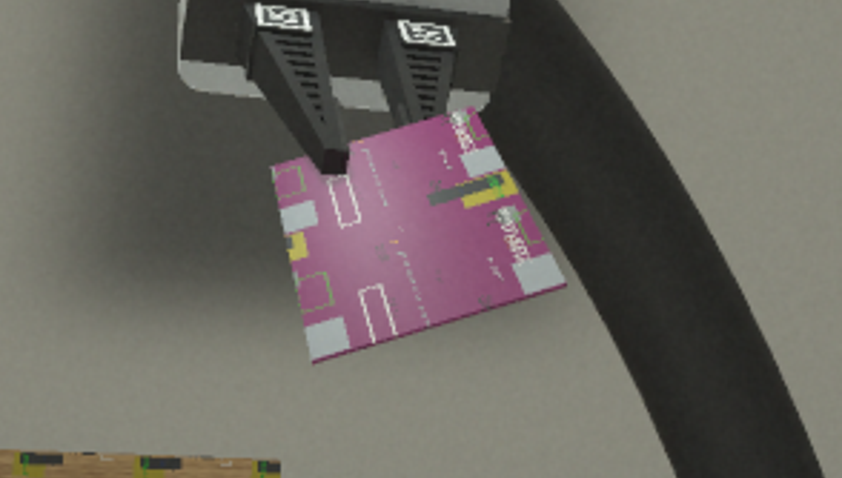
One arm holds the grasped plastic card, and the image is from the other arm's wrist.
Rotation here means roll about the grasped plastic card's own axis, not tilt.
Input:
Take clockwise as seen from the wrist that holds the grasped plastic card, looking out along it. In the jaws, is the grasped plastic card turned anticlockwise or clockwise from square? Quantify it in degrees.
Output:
clockwise, 24°

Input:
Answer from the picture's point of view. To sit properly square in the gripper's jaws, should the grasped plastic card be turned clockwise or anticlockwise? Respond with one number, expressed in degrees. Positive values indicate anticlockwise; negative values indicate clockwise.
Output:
-24

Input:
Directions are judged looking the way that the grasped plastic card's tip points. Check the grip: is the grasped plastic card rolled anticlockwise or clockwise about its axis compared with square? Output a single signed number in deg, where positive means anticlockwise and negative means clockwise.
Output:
-24

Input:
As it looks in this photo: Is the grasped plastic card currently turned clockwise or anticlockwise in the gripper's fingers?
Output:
anticlockwise
